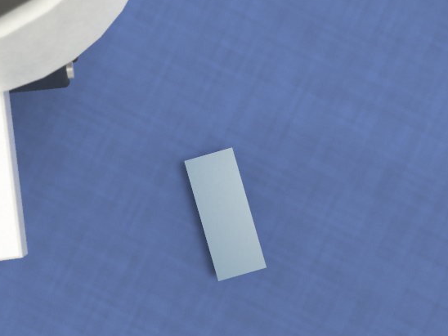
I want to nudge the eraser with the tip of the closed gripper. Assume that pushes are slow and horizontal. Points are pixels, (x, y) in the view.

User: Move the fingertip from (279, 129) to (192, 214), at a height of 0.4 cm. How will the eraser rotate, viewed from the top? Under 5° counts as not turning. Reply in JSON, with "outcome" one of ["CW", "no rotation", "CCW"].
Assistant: {"outcome": "CCW"}
